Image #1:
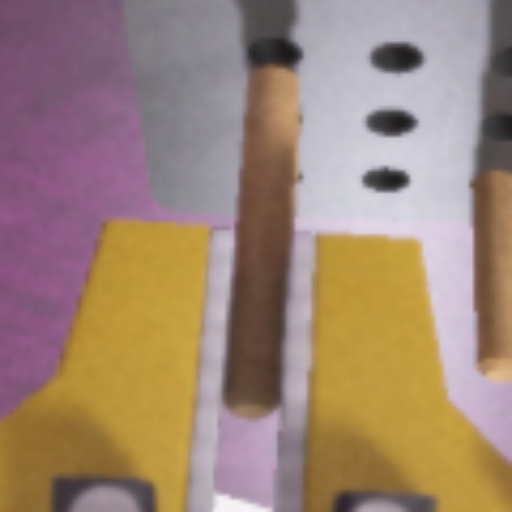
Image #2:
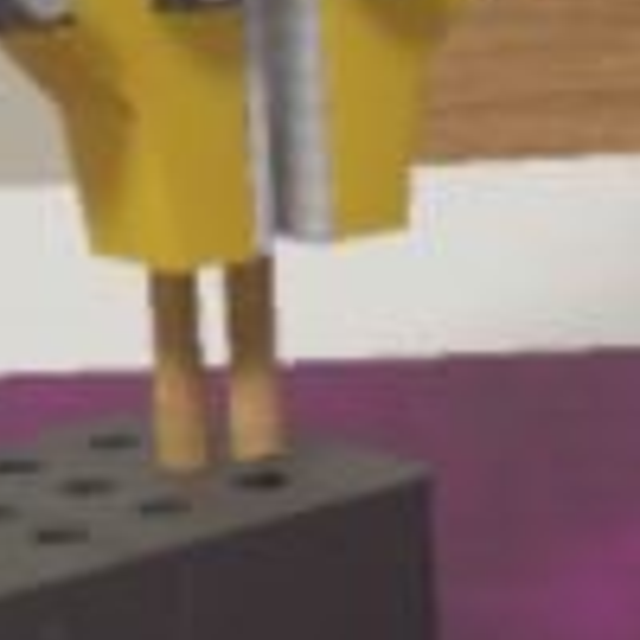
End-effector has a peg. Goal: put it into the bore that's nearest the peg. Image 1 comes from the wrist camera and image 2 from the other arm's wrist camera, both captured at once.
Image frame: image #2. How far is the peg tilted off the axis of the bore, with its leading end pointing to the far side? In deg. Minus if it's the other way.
0

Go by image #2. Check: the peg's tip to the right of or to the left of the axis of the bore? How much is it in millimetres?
0.1 mm left

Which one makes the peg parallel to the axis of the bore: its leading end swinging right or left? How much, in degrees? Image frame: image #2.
0 degrees
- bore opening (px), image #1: [274, 53]
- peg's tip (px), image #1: [273, 73]
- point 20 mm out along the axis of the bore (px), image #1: [260, 263]
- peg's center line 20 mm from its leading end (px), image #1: [259, 287]
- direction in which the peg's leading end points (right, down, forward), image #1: [0.03, -0.79, 0.61]
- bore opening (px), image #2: [262, 481]
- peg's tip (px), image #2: [260, 458]
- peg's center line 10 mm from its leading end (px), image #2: [252, 343]
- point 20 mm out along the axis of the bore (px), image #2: [247, 249]
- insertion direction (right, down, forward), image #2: [0.04, 0.93, 0.35]
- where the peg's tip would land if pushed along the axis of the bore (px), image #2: [261, 481]
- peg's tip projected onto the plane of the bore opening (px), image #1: [274, 54]

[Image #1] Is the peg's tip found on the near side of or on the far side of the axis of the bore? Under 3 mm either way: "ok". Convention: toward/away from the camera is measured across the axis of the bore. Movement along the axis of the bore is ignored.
ok
